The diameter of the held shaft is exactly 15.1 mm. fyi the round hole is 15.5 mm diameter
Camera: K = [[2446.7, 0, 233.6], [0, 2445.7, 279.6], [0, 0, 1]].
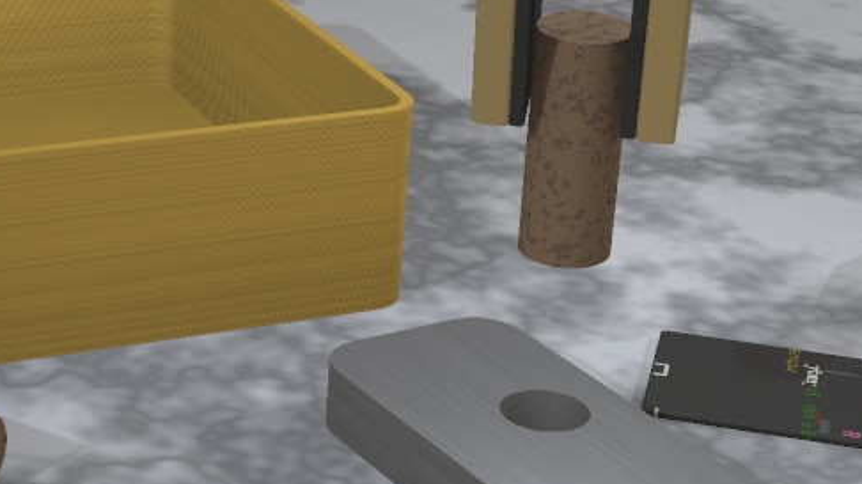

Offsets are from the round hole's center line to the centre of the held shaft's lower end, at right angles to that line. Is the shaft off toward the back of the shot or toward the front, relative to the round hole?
Toward the front
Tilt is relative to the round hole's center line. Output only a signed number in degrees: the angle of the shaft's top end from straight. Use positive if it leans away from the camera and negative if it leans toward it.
-1.7
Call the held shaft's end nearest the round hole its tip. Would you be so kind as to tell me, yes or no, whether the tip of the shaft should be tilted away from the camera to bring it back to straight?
No
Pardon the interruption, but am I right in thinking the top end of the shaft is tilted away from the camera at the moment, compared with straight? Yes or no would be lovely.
No
